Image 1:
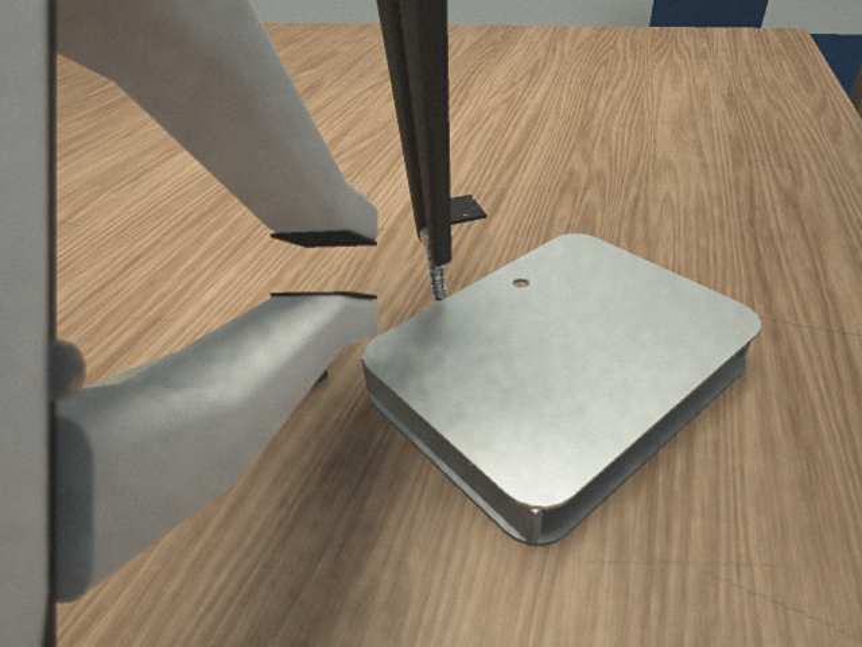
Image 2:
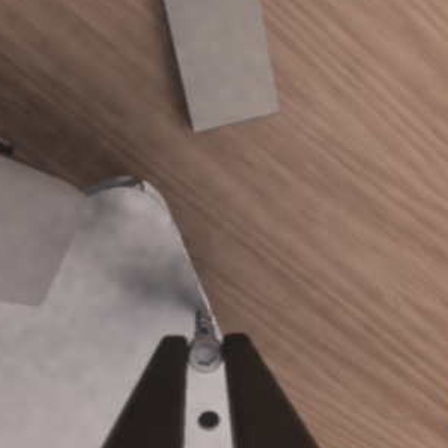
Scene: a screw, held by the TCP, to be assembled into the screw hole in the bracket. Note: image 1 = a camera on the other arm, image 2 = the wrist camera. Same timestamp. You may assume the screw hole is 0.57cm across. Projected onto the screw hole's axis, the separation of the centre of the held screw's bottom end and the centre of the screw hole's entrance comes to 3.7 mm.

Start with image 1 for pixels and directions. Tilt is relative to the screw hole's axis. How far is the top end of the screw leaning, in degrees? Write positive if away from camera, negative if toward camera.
-5°
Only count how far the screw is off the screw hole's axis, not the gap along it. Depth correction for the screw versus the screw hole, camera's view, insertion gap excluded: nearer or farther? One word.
farther
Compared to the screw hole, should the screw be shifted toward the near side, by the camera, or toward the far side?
Toward the far side, 13 mm.
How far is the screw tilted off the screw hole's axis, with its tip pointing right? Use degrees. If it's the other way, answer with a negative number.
1
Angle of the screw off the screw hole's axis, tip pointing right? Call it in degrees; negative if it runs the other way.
1
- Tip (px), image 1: (439, 296)
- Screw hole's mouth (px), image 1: (521, 282)
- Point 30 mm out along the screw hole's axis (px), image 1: (524, 210)
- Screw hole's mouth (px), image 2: (208, 421)
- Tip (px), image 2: (204, 316)
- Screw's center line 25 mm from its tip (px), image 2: (205, 350)
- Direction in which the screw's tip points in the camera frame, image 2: [-0.03, -0.34, 0.94]
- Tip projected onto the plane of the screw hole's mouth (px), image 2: (202, 311)
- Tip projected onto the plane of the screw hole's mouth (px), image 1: (439, 305)
